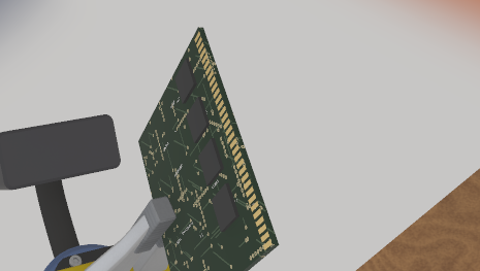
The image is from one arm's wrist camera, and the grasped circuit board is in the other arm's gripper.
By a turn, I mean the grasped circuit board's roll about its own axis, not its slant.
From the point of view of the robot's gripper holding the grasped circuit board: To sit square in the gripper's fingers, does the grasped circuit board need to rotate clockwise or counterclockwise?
Clockwise
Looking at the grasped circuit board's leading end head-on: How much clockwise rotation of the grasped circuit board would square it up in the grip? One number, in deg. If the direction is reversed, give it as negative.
-10
